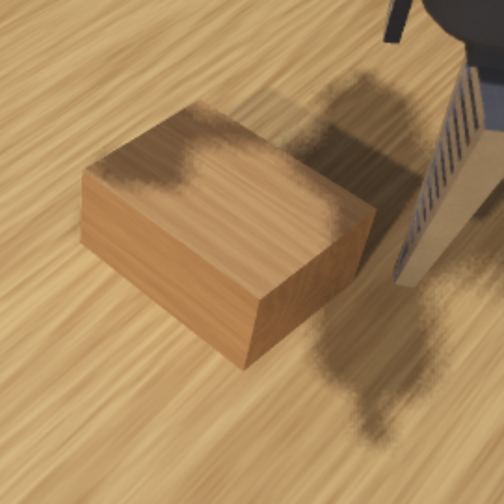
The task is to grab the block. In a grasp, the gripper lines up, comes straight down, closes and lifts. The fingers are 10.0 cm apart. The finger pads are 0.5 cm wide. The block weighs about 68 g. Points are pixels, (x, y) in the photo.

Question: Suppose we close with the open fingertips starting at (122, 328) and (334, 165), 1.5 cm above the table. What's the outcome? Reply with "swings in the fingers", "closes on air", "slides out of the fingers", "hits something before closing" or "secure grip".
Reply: secure grip
